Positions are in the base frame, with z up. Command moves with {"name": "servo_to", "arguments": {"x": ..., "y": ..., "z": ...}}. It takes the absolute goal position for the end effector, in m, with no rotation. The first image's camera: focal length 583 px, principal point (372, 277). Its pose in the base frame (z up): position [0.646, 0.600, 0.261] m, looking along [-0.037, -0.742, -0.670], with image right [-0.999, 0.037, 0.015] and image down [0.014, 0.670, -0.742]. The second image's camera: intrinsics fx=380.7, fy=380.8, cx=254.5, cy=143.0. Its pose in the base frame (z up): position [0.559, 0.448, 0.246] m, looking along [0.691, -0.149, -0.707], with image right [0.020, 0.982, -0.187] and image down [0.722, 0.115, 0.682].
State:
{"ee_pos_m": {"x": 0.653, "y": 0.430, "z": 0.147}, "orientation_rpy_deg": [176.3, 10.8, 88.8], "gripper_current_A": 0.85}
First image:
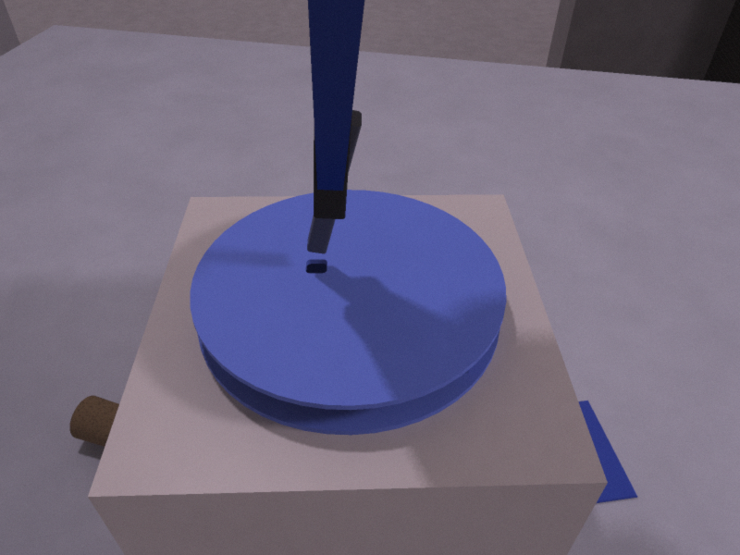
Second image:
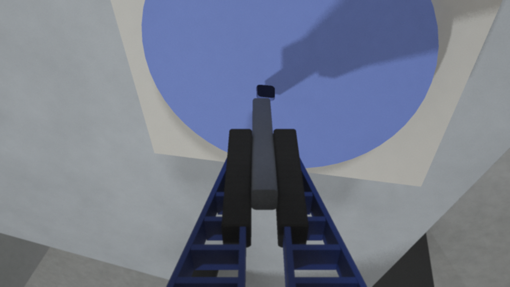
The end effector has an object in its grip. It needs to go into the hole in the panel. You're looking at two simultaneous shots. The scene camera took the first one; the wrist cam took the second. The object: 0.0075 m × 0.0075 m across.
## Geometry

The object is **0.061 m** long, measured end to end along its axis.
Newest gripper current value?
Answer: 0.85 A
